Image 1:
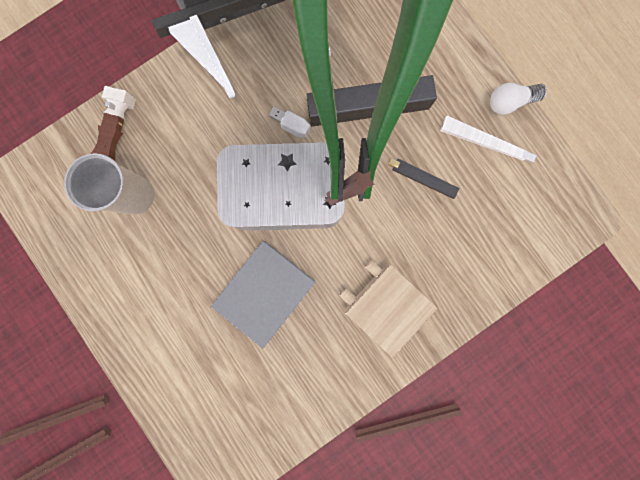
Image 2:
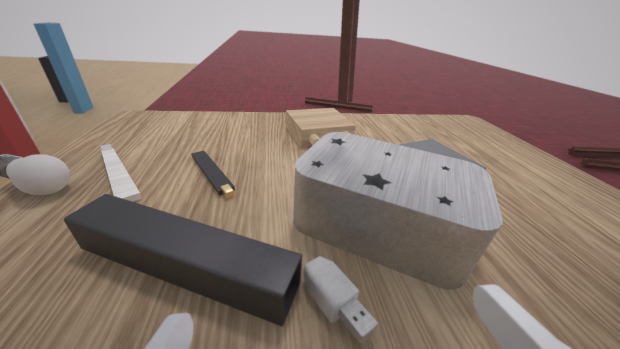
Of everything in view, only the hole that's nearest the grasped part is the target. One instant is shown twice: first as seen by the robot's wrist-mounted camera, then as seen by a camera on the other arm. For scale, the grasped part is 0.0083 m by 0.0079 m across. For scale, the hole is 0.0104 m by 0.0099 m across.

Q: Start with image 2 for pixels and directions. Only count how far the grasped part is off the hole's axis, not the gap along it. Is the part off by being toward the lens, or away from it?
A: Away from the lens, 1 mm.
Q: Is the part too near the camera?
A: No
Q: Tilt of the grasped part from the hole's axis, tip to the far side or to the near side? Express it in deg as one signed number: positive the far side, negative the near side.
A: -8
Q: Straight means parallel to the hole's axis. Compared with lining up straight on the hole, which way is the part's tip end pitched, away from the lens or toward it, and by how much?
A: Toward the lens, 8°
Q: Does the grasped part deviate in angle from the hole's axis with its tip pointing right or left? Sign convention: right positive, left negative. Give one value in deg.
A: 4
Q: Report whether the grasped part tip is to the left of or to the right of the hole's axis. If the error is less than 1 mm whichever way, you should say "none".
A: none
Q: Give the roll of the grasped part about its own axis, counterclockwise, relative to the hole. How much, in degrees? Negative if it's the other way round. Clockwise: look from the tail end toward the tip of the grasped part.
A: -1
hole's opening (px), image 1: (329, 202)
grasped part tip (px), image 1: (330, 198)
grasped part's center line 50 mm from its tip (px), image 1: (345, 190)
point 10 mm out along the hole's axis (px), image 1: (329, 199)
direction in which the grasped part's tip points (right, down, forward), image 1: [-0.12, -0.05, 0.99]
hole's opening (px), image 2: (337, 141)
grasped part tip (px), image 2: (344, 101)
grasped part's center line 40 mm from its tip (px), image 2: (349, 16)
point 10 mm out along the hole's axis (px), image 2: (340, 125)
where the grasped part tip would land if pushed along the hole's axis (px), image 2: (338, 140)
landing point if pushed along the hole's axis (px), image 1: (329, 204)
